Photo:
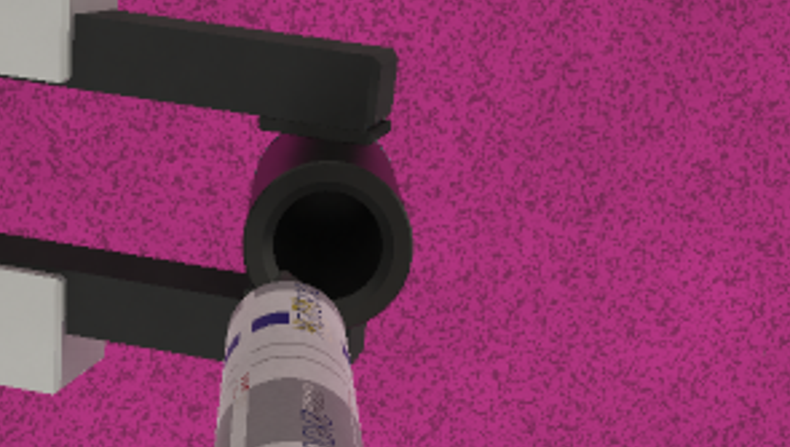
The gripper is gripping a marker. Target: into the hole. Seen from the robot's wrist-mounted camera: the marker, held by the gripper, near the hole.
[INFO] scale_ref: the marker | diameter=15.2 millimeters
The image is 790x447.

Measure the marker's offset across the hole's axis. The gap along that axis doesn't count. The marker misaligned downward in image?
Yes
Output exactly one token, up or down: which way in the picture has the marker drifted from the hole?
down
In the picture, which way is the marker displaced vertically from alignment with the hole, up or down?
Down
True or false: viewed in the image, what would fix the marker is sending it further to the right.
True
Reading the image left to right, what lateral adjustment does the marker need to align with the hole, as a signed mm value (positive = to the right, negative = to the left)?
+7 mm
